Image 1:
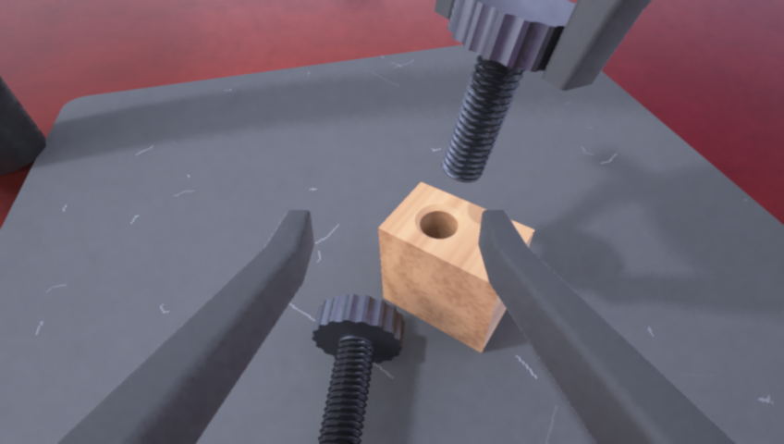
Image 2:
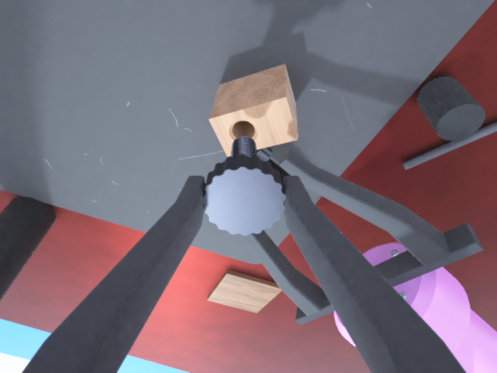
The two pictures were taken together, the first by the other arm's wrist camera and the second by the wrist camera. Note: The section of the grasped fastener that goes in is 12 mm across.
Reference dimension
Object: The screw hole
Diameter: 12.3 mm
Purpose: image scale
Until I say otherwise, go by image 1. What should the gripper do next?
Swing the grasped fastener's rear end 11° to the left and 5° toward the viewer, pivoting on its tip. Shift the grasped fastener 5.0 mm to the left and 2.2 mm toward the viewer. Then slide it straight in.
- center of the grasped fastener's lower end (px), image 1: (461, 170)
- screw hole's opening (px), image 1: (439, 221)
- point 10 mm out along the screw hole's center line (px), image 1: (441, 198)
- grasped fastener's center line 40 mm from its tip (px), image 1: (514, 27)
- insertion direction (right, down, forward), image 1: [0.02, 0.67, 0.74]
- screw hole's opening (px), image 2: (243, 132)
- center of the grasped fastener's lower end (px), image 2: (244, 146)
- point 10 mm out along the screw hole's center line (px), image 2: (241, 143)
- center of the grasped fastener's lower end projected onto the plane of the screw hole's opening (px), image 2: (247, 124)
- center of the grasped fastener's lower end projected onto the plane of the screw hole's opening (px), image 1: (455, 217)
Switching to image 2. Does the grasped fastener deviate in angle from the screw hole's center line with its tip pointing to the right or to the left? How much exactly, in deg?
left, 3°
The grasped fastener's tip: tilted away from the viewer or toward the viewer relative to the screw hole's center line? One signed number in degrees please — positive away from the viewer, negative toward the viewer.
+12
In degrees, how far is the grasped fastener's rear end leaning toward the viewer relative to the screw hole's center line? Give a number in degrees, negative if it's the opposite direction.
+12
